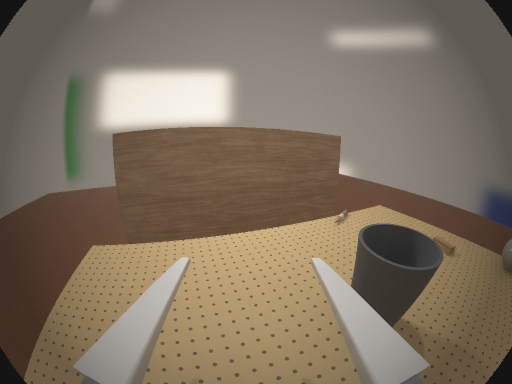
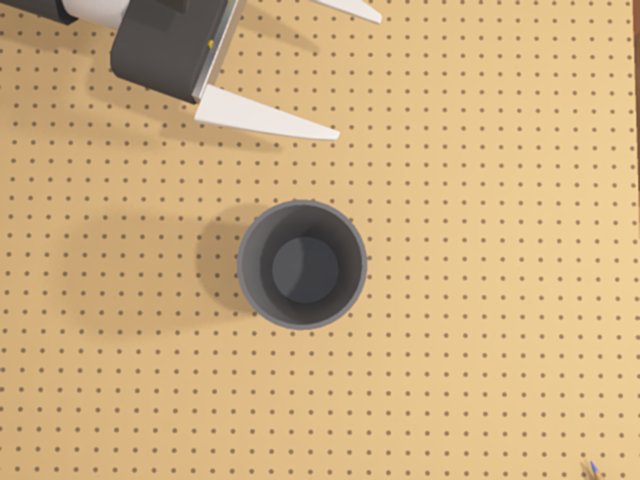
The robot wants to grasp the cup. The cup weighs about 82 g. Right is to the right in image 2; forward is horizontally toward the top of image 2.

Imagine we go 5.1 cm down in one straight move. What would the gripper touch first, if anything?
Nothing
